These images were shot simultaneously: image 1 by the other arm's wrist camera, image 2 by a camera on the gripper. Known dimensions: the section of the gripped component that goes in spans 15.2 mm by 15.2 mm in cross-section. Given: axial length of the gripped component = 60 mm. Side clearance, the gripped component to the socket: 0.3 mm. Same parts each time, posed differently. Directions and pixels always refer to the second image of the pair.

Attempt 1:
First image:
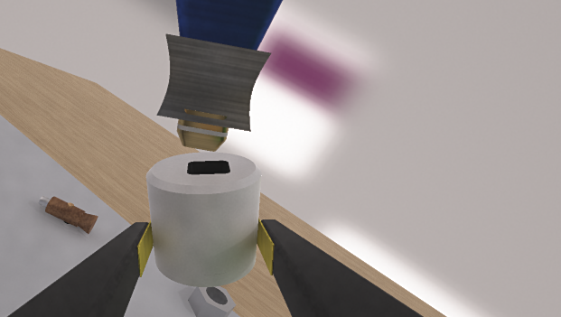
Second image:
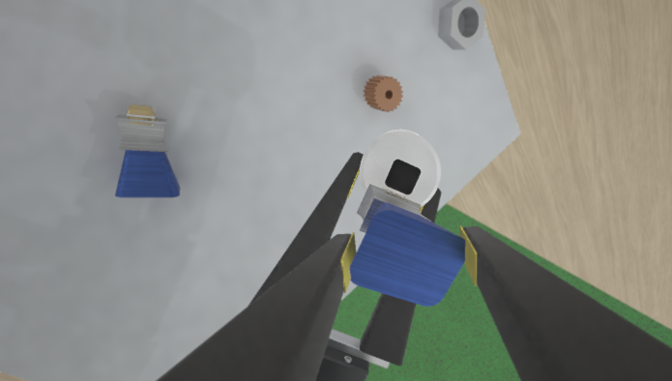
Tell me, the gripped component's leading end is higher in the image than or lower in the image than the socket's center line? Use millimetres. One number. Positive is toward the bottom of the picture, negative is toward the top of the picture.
11.1

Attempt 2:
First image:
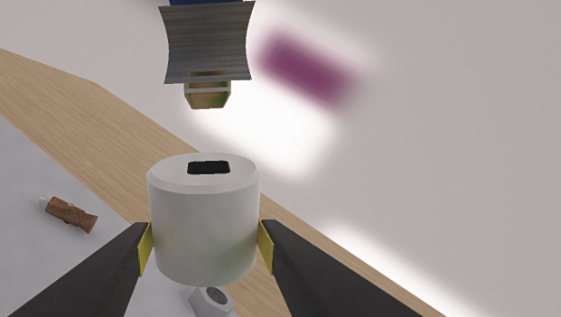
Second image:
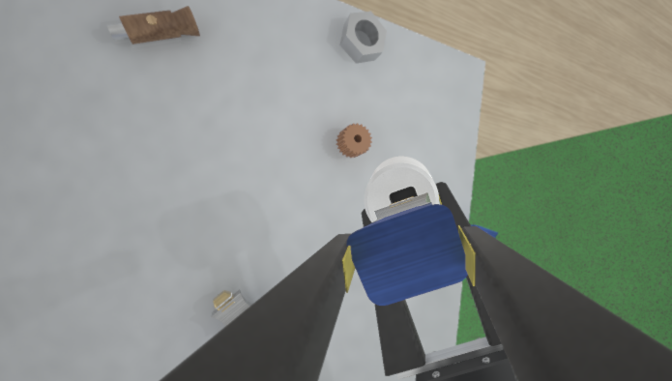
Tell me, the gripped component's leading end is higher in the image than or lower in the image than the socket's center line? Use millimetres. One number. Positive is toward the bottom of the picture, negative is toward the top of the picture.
0.1

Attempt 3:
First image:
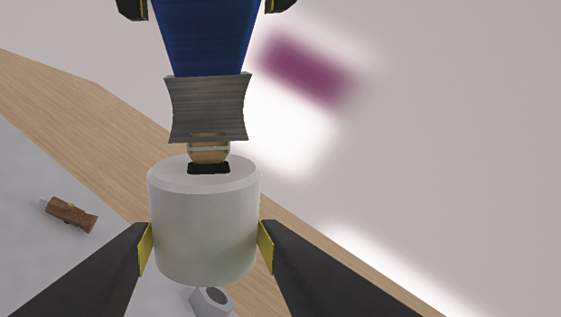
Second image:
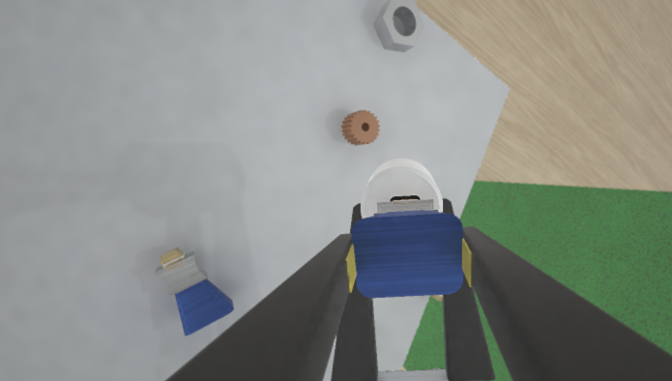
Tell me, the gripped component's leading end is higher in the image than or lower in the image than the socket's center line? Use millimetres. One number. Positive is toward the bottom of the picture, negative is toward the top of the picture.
0.0

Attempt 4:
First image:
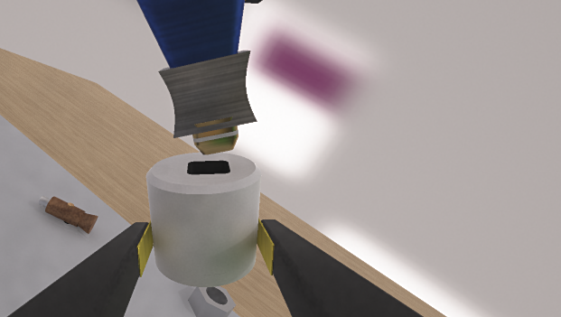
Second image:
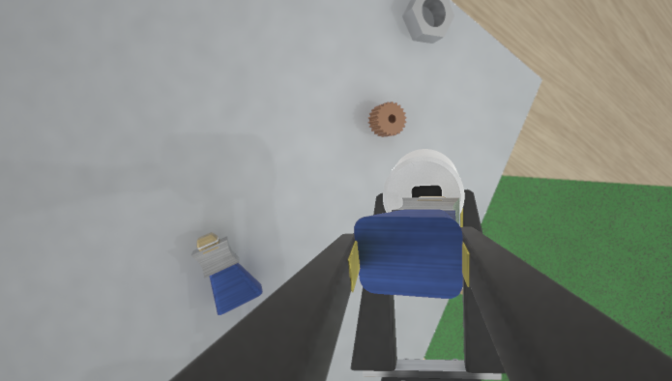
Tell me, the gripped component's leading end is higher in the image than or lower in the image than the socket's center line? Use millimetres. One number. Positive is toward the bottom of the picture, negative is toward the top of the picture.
2.4

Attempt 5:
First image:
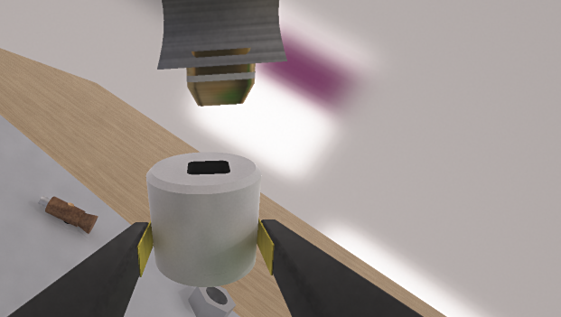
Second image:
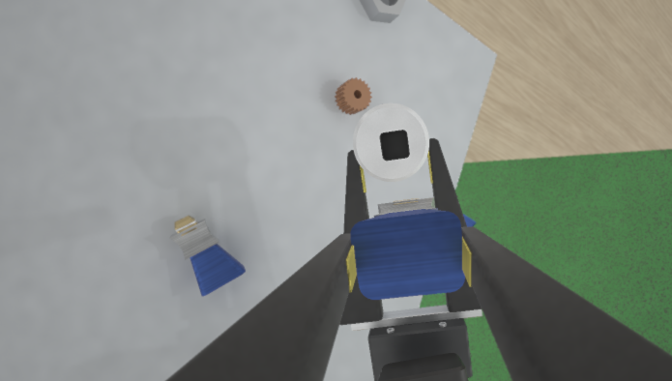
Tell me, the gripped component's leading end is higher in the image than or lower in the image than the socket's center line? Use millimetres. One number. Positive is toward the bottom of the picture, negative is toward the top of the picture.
31.4

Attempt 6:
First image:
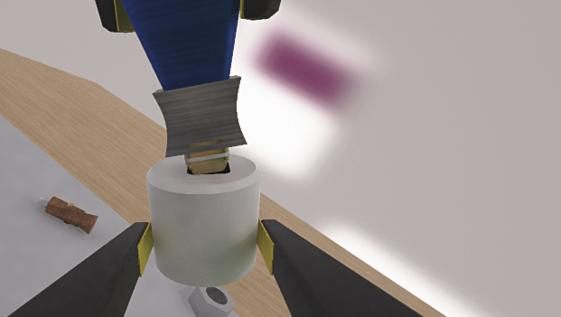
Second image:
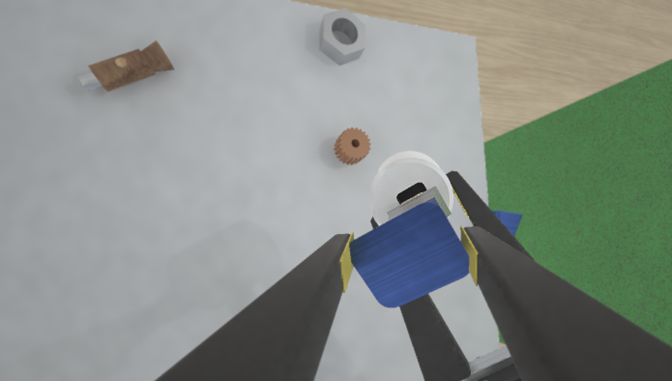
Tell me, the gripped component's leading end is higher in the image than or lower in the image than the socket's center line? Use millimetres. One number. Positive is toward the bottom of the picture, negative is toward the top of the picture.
3.4
